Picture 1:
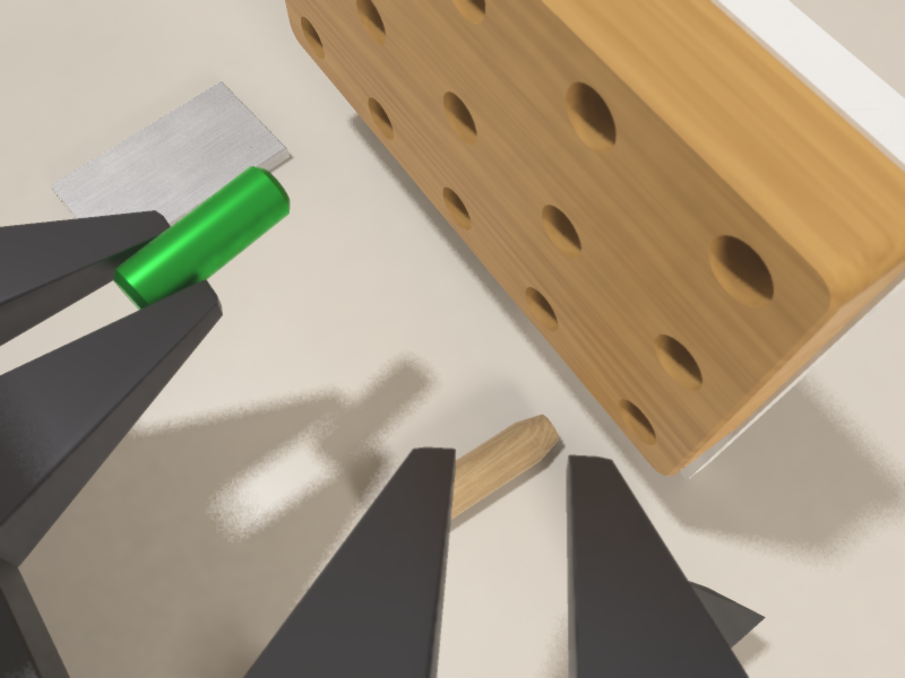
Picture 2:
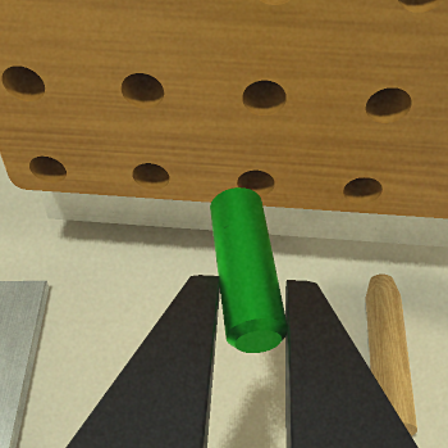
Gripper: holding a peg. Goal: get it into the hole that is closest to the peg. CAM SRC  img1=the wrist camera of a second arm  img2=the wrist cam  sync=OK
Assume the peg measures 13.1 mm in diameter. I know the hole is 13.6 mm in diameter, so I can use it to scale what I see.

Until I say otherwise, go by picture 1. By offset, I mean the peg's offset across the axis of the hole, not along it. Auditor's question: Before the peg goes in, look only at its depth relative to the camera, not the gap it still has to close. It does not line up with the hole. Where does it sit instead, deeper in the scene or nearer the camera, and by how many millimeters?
Deeper in the scene, 2 mm

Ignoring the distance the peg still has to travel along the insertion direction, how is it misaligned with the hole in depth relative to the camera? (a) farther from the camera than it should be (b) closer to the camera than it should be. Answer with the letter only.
a

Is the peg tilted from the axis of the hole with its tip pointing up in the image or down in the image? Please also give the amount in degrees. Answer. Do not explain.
Up, 8.6°

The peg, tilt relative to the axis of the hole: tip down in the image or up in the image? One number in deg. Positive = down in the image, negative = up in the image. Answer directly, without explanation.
-8.6

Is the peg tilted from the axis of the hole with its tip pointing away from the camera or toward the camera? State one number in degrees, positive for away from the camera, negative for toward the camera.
+5.4
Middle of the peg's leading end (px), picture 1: x=275, y=186
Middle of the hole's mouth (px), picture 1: x=459, y=118
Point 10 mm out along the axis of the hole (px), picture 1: x=424, y=138
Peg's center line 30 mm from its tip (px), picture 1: x=165, y=271
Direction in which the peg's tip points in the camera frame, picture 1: [0.70, -0.65, 0.30]
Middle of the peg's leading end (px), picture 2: x=235, y=200
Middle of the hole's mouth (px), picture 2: x=264, y=98
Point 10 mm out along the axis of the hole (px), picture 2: x=263, y=119
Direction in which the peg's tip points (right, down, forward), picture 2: [-0.09, -0.74, 0.66]
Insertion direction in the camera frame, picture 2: [0.08, -0.74, 0.67]
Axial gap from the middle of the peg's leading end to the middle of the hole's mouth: 45 mm
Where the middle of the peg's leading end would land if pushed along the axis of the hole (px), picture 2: x=243, y=90
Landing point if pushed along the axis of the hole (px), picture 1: x=443, y=93
